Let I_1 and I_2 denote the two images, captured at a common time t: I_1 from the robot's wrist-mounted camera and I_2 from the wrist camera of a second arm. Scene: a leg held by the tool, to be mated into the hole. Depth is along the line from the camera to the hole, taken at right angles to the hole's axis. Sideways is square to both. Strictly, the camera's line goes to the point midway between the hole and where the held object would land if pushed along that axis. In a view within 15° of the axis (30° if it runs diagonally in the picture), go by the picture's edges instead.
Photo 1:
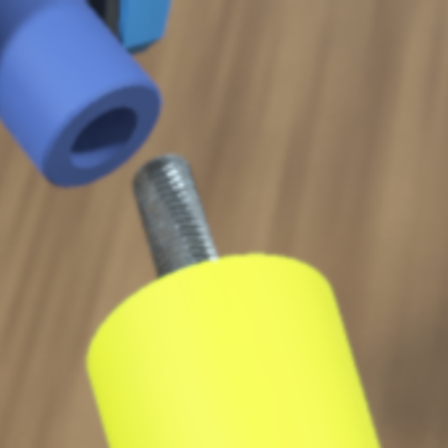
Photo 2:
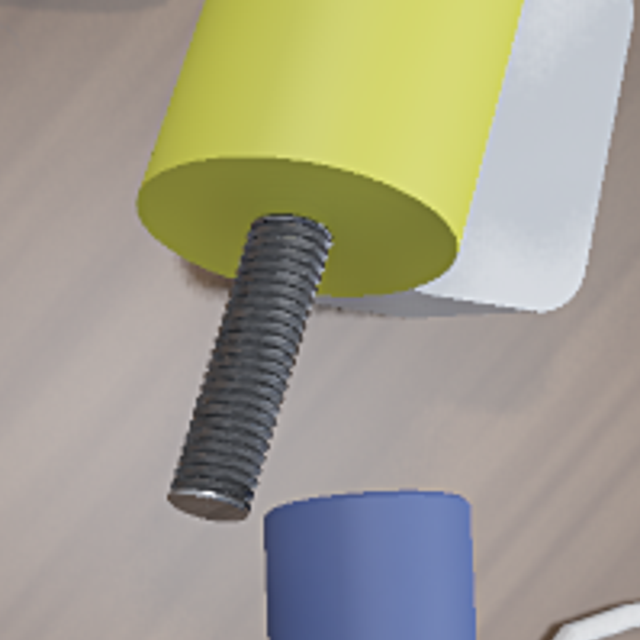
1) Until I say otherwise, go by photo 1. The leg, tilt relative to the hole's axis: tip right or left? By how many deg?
right, 15°
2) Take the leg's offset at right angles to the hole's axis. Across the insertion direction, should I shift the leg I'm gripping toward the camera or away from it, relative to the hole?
I should shift it toward the camera.
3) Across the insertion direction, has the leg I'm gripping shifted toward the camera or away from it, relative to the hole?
It has shifted away from the camera.
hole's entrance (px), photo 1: [103, 137]
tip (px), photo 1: [160, 175]
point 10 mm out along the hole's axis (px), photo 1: [156, 203]
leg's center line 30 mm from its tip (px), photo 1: [226, 400]
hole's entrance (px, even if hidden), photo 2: [364, 506]
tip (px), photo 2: [206, 508]
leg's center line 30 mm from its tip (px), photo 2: [320, 135]
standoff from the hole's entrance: 0.0010 m
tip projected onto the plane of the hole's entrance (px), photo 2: [207, 522]
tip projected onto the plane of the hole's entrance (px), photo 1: [154, 168]
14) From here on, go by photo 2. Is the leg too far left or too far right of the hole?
left
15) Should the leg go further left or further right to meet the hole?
right
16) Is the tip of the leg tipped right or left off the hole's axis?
left
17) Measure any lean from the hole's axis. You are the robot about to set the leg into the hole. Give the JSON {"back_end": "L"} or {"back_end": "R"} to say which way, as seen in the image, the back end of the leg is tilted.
{"back_end": "R"}
